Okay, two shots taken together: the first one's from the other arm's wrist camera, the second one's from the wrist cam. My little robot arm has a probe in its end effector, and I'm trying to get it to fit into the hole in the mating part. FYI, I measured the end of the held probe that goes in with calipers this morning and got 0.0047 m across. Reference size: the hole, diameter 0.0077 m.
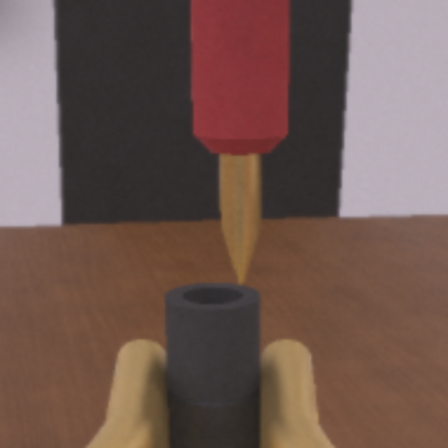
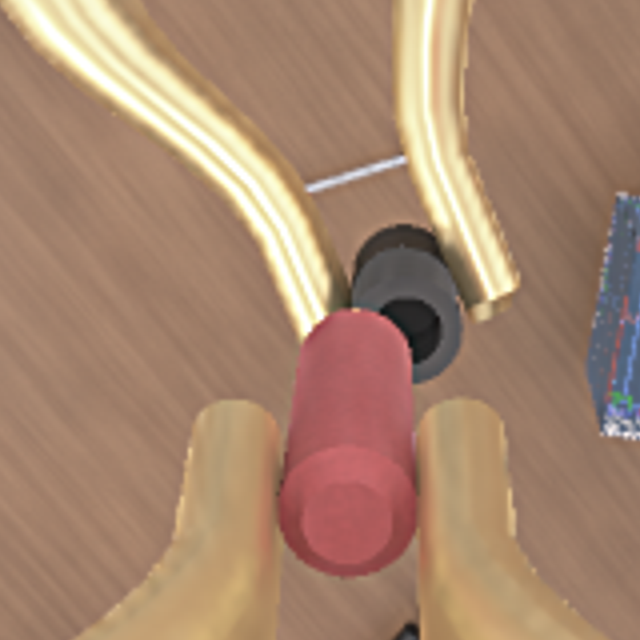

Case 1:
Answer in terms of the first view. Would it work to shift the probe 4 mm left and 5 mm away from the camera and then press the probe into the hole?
Yes. It's already straight, so go ahead.
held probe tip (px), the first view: (241, 282)
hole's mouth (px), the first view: (212, 295)
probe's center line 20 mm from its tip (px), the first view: (240, 112)
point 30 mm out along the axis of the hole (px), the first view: (209, 45)
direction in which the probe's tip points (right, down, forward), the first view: [0.01, 0.94, 0.35]
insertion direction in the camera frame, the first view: [0.00, 0.94, 0.35]
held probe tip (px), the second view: (357, 311)
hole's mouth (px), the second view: (406, 331)
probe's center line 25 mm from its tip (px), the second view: (353, 387)
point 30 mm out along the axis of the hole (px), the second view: (411, 428)
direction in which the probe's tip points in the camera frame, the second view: [-0.02, -0.38, 0.92]
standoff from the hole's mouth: 3 mm
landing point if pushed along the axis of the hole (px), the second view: (357, 303)
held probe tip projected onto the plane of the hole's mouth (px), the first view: (241, 306)
